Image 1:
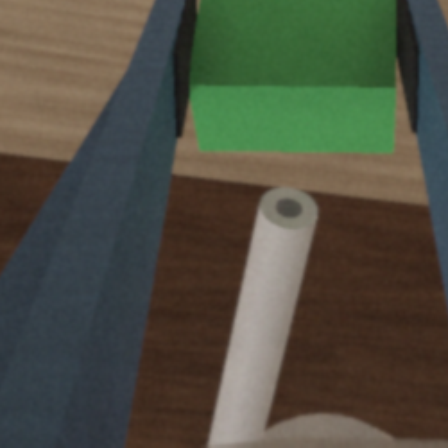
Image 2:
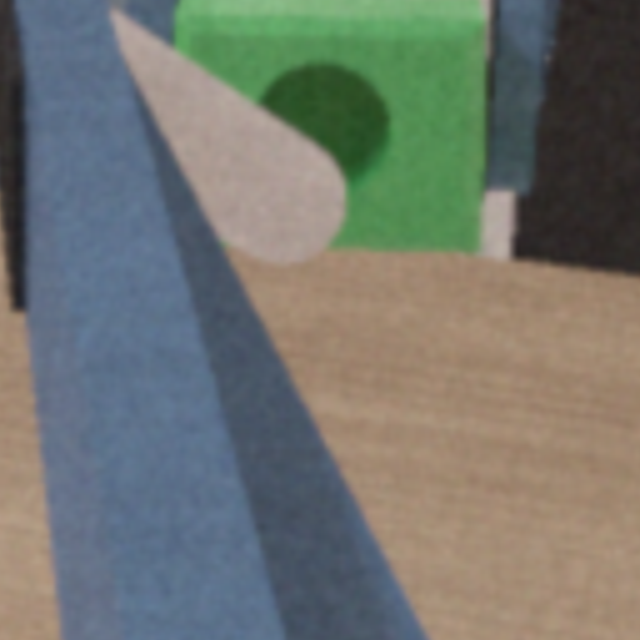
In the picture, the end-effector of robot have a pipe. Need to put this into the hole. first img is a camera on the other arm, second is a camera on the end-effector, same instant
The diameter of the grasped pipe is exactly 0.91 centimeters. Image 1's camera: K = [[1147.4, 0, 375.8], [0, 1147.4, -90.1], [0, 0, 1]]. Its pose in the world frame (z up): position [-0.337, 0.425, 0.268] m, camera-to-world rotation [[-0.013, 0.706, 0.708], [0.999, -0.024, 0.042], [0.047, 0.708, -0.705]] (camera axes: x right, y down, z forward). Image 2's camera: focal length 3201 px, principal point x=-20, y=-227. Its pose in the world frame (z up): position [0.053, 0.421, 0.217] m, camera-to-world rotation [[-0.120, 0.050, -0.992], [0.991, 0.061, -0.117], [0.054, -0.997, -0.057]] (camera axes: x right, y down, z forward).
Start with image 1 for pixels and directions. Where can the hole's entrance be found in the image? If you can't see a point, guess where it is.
x=296, y=99
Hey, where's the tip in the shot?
x=288, y=208
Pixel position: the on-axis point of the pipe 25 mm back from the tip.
x=262, y=321
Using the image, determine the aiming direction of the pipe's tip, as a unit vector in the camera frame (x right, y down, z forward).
[0.21, -0.86, -0.46]
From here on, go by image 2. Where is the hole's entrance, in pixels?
x=321, y=131
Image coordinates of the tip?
x=284, y=200
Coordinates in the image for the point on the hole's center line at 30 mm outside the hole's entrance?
x=315, y=205
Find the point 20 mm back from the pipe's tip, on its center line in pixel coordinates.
x=219, y=163
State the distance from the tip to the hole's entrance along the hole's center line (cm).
2.9
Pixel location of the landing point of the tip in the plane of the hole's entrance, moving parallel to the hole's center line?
x=293, y=129
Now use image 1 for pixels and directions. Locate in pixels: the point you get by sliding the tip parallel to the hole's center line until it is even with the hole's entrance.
x=280, y=99
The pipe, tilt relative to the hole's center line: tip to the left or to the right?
right
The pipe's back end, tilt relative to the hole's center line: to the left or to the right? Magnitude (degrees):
13° left
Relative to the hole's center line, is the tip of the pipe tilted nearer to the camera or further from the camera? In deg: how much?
17° further
